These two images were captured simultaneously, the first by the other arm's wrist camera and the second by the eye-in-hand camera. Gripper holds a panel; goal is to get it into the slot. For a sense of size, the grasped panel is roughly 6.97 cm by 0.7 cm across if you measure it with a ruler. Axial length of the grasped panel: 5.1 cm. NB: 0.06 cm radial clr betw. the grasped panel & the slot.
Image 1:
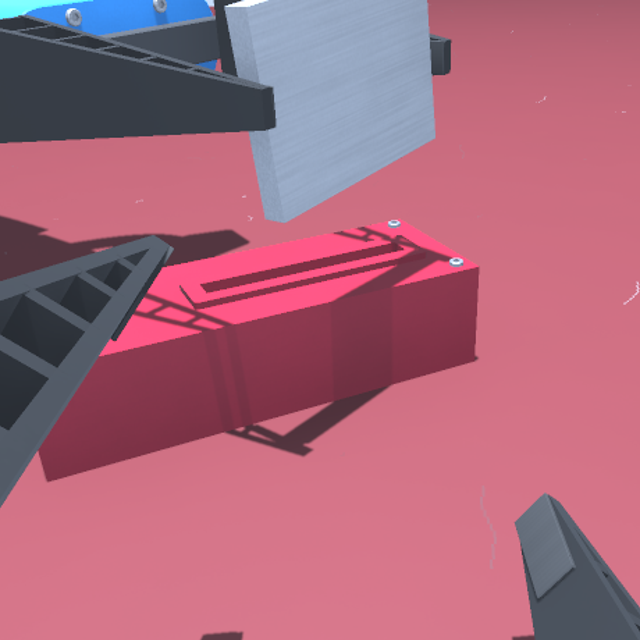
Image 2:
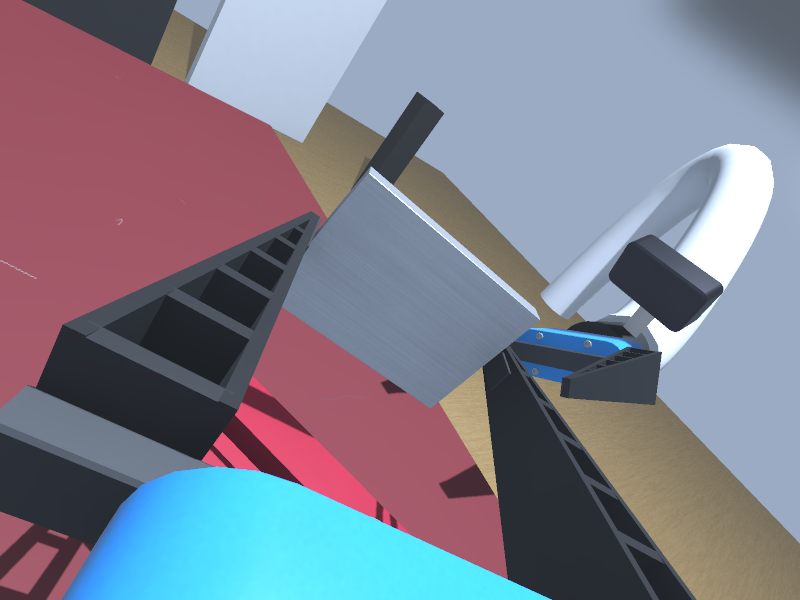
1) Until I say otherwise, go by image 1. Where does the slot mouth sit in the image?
(305, 266)
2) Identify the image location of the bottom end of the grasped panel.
(357, 175)
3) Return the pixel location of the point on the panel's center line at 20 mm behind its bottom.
(348, 103)
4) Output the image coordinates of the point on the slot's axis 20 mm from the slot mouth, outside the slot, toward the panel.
(301, 207)
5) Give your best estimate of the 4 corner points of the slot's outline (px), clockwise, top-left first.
(199, 284), (394, 242), (405, 249), (206, 293)
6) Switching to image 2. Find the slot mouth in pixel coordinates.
(272, 467)
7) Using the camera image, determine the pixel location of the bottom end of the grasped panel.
(355, 350)
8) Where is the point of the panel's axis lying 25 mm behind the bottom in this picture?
(403, 303)
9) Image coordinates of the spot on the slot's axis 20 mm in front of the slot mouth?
(304, 429)
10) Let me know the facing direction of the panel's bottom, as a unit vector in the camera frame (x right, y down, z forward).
[-0.66, 0.65, 0.39]
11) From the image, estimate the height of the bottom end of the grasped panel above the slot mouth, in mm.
35.4
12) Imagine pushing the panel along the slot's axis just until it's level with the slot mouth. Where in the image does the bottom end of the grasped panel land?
(303, 414)
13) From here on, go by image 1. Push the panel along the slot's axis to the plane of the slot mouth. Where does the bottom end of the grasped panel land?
(361, 290)
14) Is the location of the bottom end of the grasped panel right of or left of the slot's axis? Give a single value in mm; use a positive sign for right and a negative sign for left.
17.3
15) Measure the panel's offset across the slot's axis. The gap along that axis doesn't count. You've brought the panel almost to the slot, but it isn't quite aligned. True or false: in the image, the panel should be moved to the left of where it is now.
True
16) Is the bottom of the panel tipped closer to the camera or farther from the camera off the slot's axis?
Farther
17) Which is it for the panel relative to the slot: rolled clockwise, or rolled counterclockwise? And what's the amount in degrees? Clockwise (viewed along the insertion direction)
25.6° counterclockwise
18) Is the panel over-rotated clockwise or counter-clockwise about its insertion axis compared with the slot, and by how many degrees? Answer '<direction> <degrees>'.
counter-clockwise 25.6
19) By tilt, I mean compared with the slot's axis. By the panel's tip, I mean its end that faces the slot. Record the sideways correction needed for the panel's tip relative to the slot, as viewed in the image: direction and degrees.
Left, 4.9°
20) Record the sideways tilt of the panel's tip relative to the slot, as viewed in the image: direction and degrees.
Right, 4.9°
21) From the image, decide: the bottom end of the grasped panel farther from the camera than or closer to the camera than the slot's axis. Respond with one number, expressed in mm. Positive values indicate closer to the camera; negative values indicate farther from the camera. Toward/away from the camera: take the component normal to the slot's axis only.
22.0
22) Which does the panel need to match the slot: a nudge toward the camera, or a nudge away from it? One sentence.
It needs a nudge away from the camera.
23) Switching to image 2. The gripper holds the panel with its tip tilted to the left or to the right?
The tip is tilted to the left.
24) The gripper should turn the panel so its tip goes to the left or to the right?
So the tip goes to the right.
